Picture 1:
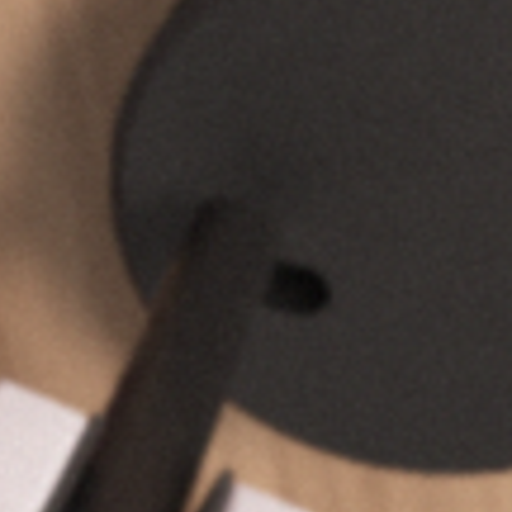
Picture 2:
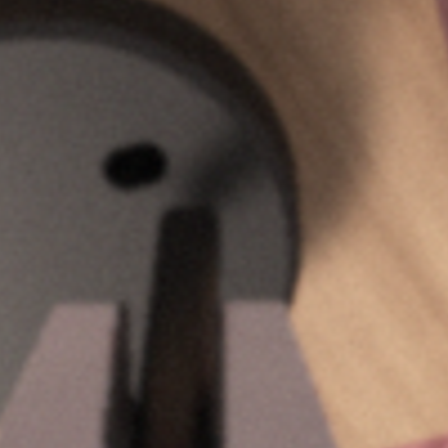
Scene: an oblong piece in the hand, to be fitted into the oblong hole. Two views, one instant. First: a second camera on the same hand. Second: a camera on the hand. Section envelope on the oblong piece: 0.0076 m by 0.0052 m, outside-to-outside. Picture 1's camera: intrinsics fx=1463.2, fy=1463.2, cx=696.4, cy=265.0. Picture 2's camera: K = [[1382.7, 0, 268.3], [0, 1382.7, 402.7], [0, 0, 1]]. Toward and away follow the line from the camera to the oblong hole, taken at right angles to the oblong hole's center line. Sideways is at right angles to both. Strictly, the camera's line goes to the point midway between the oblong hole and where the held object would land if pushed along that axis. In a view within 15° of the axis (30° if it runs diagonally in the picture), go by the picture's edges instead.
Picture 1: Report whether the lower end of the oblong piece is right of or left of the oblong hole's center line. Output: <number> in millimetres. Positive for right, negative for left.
-5.5
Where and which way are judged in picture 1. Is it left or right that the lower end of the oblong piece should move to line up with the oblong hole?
Right
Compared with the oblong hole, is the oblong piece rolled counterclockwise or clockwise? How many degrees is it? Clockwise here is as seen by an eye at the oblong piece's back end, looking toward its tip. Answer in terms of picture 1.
Clockwise, 18 deg
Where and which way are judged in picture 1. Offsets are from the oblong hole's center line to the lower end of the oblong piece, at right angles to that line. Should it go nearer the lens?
No
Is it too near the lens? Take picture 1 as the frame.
Yes
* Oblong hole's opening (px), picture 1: [285, 289]
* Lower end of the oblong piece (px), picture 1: [238, 230]
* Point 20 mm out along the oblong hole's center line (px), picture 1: [241, 422]
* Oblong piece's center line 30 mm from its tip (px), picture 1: [150, 447]
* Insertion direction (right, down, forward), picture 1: [-0.06, -0.52, 0.85]
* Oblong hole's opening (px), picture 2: [135, 166]
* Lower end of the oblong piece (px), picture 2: [190, 225]
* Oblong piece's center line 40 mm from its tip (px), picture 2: [173, 422]
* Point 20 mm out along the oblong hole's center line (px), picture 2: [122, 247]
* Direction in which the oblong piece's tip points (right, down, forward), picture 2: [-0.01, -0.57, 0.82]
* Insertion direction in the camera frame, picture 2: [-0.01, -0.57, 0.82]
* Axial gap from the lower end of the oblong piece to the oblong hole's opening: 3.6 mm
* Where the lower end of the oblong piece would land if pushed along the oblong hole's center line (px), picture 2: [191, 212]
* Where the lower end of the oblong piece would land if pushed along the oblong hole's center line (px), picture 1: [246, 209]
